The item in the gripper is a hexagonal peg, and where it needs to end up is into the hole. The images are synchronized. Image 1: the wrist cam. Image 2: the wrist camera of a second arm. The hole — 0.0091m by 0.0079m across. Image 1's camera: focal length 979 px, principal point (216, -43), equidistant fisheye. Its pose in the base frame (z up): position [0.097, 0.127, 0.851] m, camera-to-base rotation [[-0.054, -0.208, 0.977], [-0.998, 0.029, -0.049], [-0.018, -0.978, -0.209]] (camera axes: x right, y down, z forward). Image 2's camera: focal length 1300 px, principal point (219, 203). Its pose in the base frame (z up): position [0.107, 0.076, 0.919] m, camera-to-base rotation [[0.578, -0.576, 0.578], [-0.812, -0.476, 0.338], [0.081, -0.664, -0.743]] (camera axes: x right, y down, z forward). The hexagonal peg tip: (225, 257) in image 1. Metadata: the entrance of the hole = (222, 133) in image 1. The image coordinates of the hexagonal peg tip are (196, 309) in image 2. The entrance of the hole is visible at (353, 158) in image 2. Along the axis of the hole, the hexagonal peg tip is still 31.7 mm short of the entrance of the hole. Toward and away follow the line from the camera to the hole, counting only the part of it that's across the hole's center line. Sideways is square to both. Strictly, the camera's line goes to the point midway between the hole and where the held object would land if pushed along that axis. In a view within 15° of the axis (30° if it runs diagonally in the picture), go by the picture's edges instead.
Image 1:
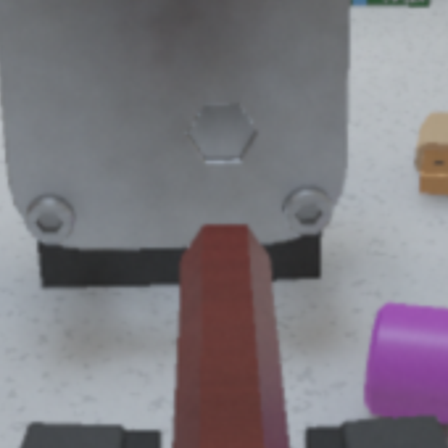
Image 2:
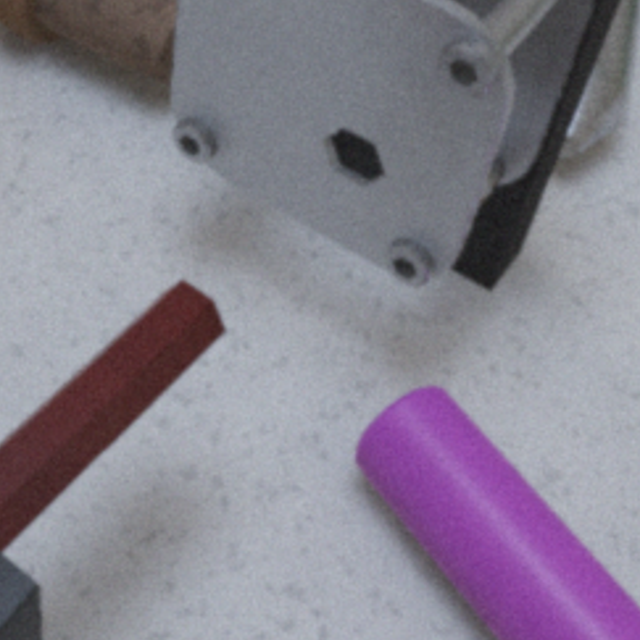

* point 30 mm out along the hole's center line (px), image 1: (239, 243)
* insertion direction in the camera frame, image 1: [-0.05, -0.21, 0.98]
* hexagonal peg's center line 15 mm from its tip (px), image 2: (108, 393)
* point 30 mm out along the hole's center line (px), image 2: (216, 304)
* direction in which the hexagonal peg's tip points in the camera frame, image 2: [0.62, -0.56, 0.56]
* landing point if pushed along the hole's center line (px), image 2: (341, 156)
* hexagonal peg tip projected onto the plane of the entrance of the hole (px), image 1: (210, 138)
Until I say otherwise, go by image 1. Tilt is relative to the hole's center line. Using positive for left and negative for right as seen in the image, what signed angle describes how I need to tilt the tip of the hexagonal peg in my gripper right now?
3°
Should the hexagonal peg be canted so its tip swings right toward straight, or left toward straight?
Left
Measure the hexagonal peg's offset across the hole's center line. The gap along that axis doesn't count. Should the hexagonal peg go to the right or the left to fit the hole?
It should go to the right.
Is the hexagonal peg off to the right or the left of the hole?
It's off to the left.
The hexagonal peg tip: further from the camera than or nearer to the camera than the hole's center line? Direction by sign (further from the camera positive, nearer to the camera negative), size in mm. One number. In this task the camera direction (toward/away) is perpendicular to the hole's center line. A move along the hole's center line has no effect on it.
0.5
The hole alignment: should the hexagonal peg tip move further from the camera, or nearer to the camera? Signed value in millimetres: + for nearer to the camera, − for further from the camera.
0.5
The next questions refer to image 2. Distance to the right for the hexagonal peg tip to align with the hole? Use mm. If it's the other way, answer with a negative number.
1.3
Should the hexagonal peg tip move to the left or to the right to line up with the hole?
right
